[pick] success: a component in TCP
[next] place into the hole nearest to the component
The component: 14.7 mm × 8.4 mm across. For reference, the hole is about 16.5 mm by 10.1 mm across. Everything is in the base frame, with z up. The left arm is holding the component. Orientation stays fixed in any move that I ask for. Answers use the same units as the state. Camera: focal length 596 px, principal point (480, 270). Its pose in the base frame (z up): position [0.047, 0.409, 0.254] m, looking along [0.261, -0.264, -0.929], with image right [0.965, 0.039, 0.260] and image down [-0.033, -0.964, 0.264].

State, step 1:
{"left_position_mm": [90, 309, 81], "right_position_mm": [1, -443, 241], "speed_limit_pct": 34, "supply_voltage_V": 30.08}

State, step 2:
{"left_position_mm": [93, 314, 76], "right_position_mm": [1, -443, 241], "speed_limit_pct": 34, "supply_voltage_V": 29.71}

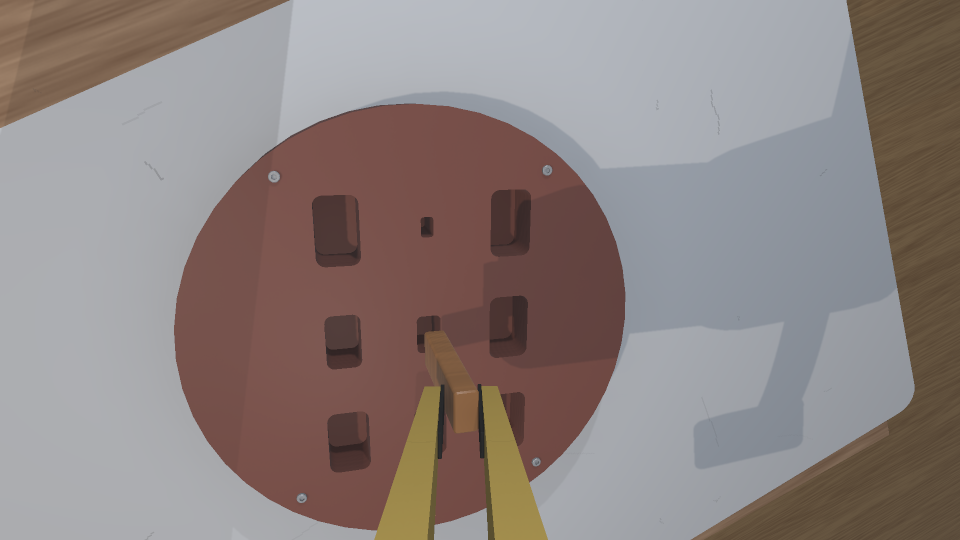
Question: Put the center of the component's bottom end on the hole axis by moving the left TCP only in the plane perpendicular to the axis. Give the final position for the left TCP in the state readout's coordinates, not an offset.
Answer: [93, 315, 76]
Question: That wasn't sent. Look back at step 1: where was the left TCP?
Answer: [90, 309, 81]
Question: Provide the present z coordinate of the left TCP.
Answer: 76
